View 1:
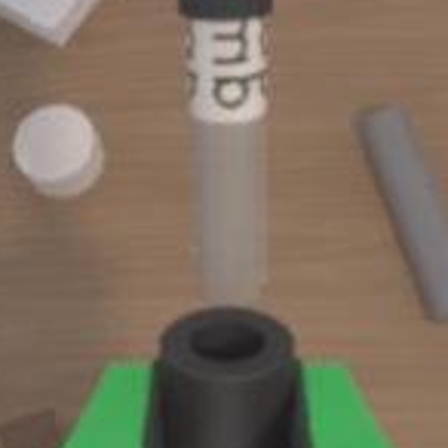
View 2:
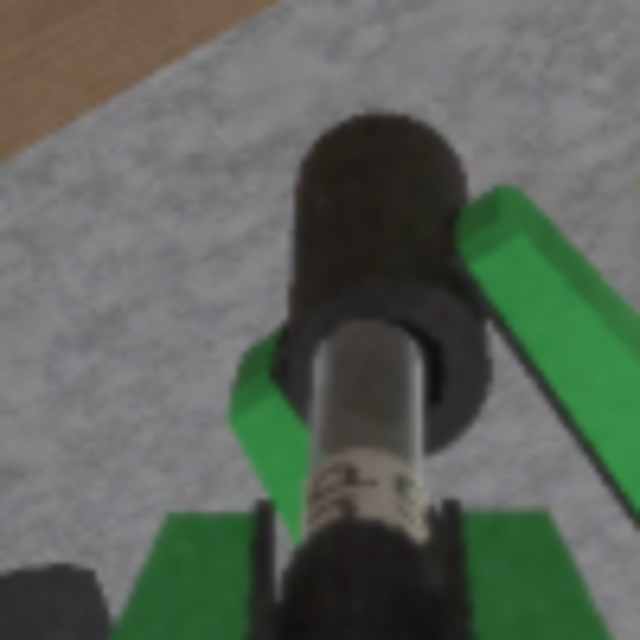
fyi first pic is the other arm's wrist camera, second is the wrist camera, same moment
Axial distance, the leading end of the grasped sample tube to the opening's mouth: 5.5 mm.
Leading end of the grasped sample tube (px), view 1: (230, 289)
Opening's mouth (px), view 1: (227, 340)
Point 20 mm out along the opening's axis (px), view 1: (227, 204)
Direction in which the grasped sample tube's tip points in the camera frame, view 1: [0.02, 0.81, 0.58]
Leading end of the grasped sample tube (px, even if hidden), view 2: (368, 363)
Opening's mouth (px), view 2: (388, 374)
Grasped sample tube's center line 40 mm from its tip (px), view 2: (361, 599)
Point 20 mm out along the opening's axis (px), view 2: (392, 478)
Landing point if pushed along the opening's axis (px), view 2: (367, 337)
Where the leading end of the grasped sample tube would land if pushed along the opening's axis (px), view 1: (230, 324)
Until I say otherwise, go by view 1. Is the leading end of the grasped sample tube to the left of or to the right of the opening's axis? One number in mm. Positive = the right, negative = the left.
1
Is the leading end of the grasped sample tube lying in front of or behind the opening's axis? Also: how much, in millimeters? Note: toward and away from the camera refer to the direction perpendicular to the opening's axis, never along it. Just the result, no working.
Behind, 4 mm
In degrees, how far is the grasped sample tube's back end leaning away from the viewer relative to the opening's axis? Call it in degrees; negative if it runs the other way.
1
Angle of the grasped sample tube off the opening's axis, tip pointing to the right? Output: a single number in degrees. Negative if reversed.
1
